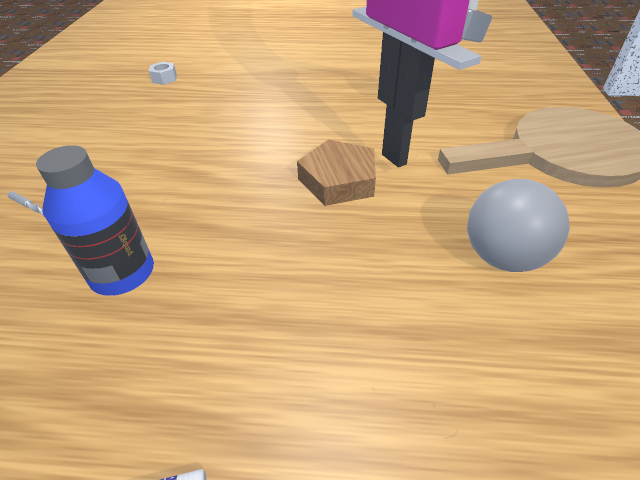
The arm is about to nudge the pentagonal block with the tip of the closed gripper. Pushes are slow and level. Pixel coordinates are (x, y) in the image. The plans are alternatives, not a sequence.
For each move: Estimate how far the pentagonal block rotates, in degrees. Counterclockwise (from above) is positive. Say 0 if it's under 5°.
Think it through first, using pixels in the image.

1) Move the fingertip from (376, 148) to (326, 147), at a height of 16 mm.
Center of mass: (339, 171)
Looking along the push, its line passes 34 mm right of the center of mass.
Pushing on the right turns it counterclockwise.
Answer: 42

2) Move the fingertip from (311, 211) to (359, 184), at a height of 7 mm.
Center of mass: (339, 171)
Looking along the push, its line passes 24 mm right of the center of mass.
Pushing on the right turns it counterclockwise.
Answer: 29
